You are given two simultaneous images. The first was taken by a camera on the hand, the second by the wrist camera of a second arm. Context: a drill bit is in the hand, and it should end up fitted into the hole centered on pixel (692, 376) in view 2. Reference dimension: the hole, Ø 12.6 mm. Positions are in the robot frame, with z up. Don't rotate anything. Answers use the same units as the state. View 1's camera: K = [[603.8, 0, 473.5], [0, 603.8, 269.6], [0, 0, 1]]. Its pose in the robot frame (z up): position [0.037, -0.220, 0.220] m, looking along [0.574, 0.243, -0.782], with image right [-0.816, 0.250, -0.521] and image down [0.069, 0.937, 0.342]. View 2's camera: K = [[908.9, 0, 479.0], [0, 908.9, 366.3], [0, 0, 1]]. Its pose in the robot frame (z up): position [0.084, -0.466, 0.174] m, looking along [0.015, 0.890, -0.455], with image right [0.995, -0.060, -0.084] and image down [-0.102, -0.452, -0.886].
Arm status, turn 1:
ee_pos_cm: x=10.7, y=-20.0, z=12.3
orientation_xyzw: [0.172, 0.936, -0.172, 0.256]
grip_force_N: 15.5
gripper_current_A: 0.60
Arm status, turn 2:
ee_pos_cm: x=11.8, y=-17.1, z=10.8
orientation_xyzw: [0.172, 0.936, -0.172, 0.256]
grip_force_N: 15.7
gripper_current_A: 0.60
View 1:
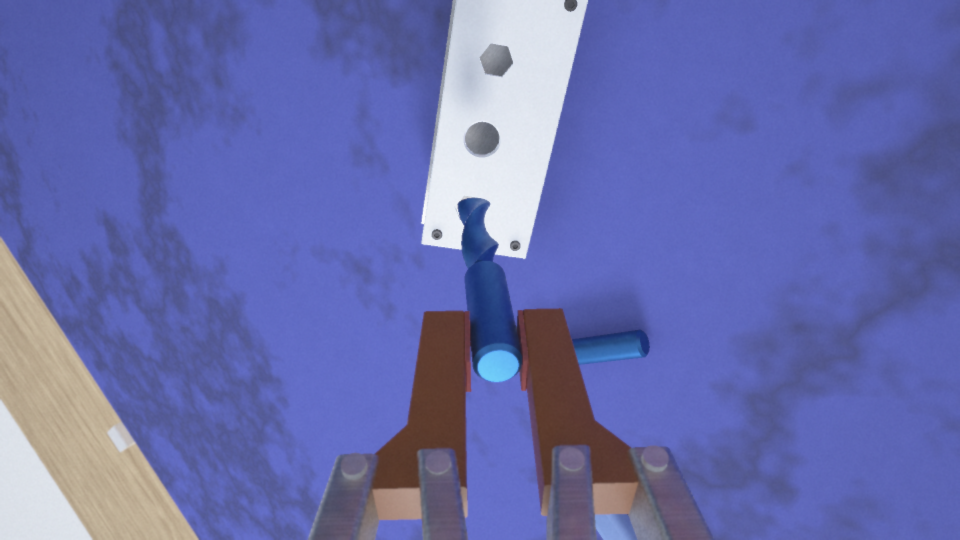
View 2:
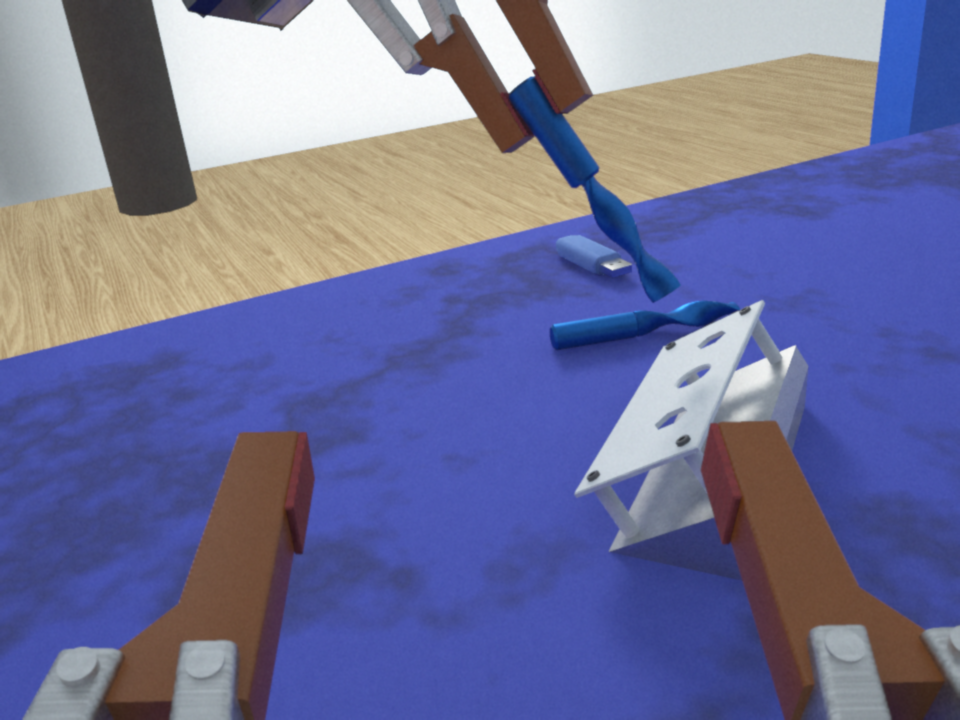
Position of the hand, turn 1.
x=10.7, y=-20.0, z=12.3
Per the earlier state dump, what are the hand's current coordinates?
x=11.8, y=-17.1, z=10.8
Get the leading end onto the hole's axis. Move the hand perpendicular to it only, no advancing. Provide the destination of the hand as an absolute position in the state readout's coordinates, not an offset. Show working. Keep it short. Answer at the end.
Now at x=11.8, y=-17.1, z=10.8
Move by x=-0.8, y=-1.3, z=-0.1
x: 11.8 - 0.8 = 11.0
y: -17.1 - 1.3 = -18.4
z: 10.8 - 0.1 = 10.7
Answer: x=11.0, y=-18.4, z=10.7
